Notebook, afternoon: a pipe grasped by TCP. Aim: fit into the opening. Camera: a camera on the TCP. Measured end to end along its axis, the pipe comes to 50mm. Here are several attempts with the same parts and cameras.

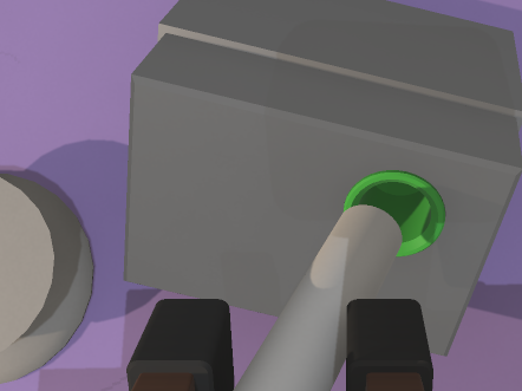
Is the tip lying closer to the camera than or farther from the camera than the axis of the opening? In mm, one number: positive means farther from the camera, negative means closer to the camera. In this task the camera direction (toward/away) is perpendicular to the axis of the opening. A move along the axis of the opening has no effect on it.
-3
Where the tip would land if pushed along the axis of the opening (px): (374, 200)
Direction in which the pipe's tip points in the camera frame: [0.34, -0.57, 0.74]

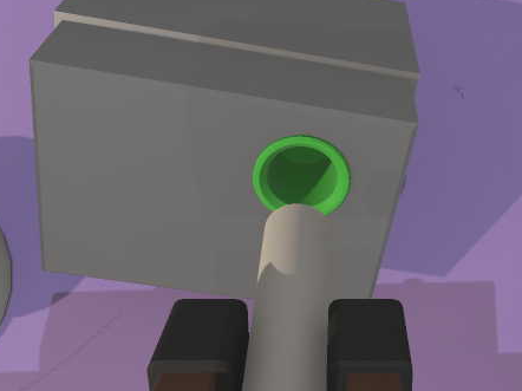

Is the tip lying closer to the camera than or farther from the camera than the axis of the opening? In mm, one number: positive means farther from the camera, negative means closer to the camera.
0
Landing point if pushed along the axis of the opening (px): (301, 181)
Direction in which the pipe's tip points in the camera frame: [0.00, -0.58, 0.81]

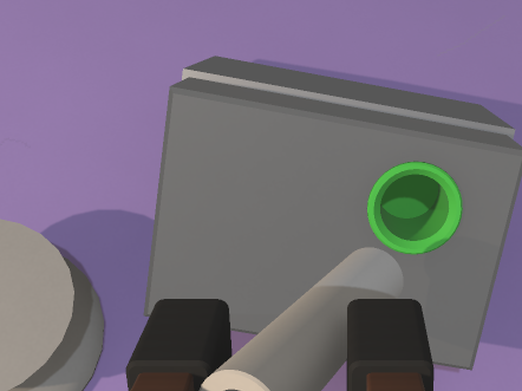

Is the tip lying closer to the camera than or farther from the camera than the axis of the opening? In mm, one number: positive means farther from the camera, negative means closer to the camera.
5
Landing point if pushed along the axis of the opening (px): (368, 247)
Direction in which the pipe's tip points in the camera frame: [0.36, -0.28, 0.89]

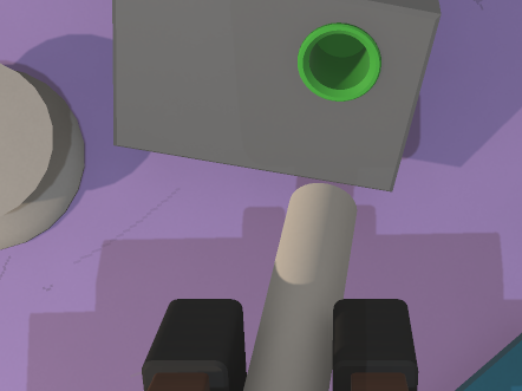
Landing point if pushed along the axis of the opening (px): (335, 64)
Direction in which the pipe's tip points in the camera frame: [0.13, -0.73, 0.67]

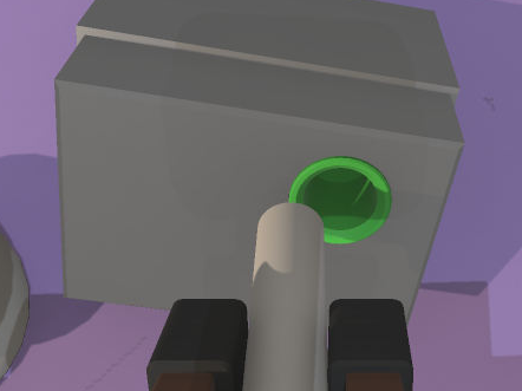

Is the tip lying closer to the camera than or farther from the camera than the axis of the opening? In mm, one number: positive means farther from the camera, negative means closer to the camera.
0
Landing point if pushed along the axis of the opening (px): (292, 204)
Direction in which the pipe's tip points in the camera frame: [-0.03, -0.59, 0.80]

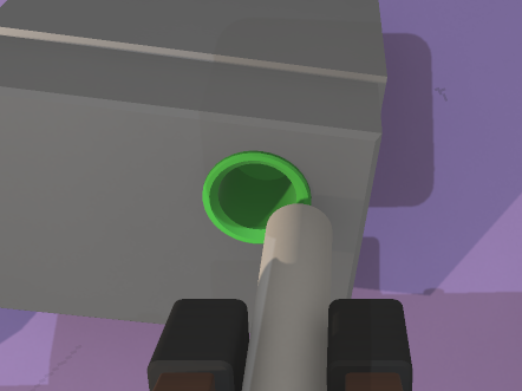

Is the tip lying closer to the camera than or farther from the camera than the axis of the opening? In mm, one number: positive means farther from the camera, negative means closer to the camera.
3
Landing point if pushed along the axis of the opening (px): (299, 223)
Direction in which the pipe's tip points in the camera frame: [0.01, -0.59, 0.81]
